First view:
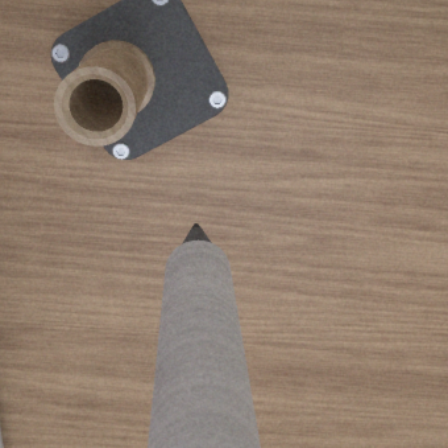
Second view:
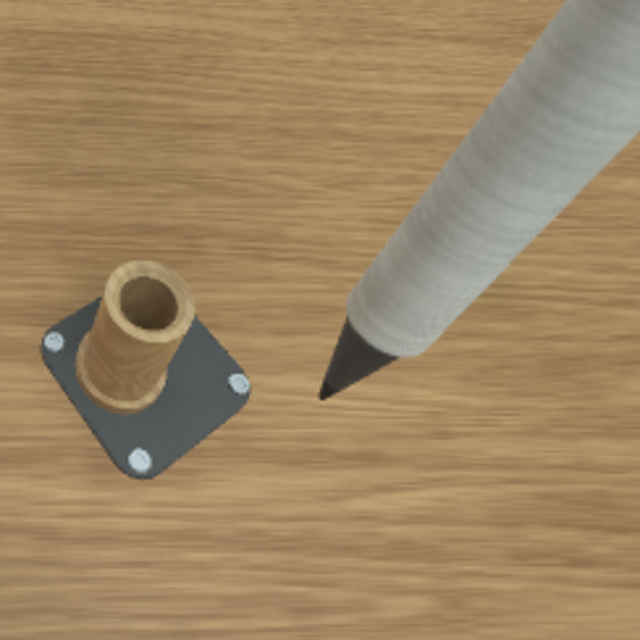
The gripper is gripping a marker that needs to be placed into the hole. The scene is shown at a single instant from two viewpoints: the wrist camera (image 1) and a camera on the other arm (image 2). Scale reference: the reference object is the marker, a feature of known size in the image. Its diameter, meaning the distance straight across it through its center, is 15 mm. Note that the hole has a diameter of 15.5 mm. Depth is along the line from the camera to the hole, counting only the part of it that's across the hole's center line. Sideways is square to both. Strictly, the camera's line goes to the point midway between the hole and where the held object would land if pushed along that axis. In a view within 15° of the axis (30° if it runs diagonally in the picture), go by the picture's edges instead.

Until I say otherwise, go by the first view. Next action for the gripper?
Tilt the marker's tail end 5 deg away from the camera, pivoting on its leading end. Shift the marker 36.9 mm left and 21.2 mm toward the camera. Then guide it straight in.
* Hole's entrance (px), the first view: (94, 107)
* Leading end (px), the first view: (196, 225)
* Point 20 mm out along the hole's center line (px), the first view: (80, 125)
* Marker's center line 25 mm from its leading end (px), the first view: (197, 261)
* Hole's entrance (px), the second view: (149, 299)
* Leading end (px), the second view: (321, 397)
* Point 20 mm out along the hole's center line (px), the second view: (168, 257)
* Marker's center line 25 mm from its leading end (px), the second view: (373, 335)
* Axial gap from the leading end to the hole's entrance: 11.8 mm
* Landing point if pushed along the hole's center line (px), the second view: (300, 416)
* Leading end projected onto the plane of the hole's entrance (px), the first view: (196, 208)
